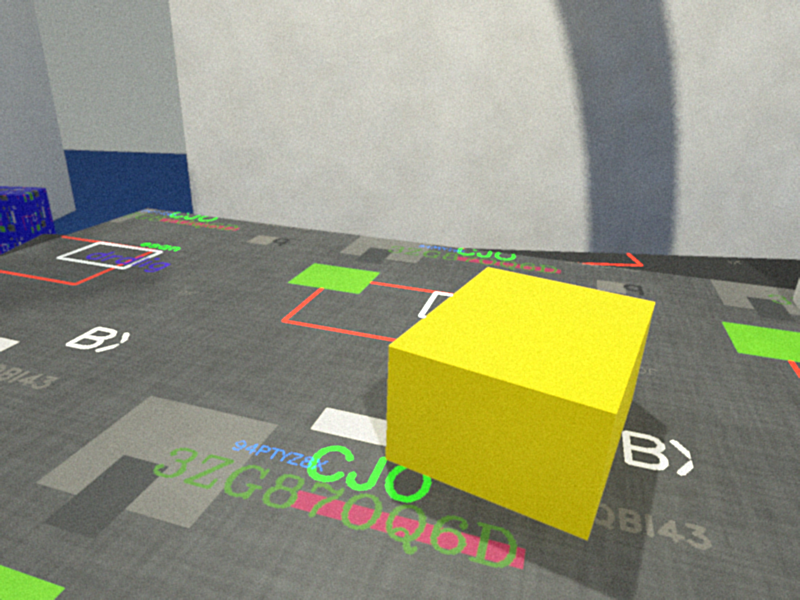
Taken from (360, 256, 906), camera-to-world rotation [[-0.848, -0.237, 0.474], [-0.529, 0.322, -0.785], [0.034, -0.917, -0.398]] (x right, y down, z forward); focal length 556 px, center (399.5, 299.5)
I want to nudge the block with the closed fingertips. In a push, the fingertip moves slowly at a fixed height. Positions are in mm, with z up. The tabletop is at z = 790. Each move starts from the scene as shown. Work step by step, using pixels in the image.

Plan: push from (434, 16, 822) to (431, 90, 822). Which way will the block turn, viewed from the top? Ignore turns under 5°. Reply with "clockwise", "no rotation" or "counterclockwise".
Center of mass: (527, 376)
Path: (532, 261) to (470, 319)
Looking along the push, its line passes 25 mm right of the center of mass.
Pushing on the right turns it counterclockwise.
Answer: counterclockwise

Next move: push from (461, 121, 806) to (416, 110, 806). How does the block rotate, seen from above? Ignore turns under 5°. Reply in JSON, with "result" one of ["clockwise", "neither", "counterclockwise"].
Center of mass: (527, 376)
Path: (350, 368) to (483, 396)
Looking along the push, its line passes 10 mm right of the center of mass.
Pushing on the right turns it counterclockwise.
Answer: {"result": "counterclockwise"}

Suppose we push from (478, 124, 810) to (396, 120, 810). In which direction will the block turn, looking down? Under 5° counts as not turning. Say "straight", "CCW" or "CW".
Center of mass: (527, 376)
Path: (306, 348) to (532, 422)
Looking along the push, its line passes 24 mm right of the center of mass.
Pushing on the right turns it counterclockwise.
Answer: CCW

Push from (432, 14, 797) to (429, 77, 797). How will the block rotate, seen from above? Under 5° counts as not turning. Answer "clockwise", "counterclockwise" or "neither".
Center of mass: (527, 376)
Path: (531, 309) to (483, 364)
Looking along the push, its line passes 23 mm right of the center of mass.
Pushing on the right turns it counterclockwise.
Answer: counterclockwise

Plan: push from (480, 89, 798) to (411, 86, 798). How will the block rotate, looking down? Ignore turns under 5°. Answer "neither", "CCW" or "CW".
Center of mass: (527, 376)
Path: (359, 339) to (520, 387)
Looking along the push, its line passes 11 mm left of the center of mass.
Pushing on the left turns it clockwise.
Answer: CW

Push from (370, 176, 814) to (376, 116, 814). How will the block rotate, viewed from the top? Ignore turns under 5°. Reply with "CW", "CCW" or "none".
Center of mass: (527, 376)
Path: (564, 598) to (608, 427)
Looking along the push, its line passes 28 mm right of the center of mass.
Pushing on the right turns it counterclockwise.
Answer: CCW

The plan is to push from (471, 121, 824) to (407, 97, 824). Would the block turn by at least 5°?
Center of mass: (527, 376)
Path: (325, 313) to (528, 337)
The line of the push goes through the center of mass.
That leaves almost no lever to turn it.
Answer: No
